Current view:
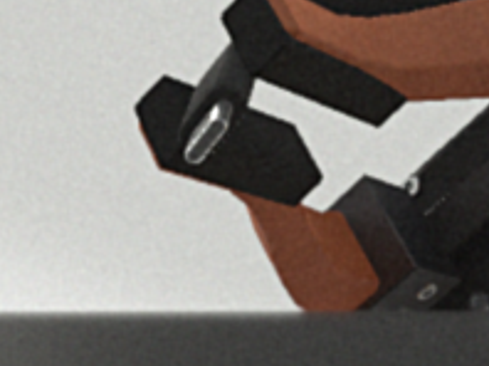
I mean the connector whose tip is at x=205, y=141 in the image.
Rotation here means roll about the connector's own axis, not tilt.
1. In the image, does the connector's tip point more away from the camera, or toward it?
toward
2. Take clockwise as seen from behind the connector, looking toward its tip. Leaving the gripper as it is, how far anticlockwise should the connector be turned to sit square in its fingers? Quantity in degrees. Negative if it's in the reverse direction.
4.7
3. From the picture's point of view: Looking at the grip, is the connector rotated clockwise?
no
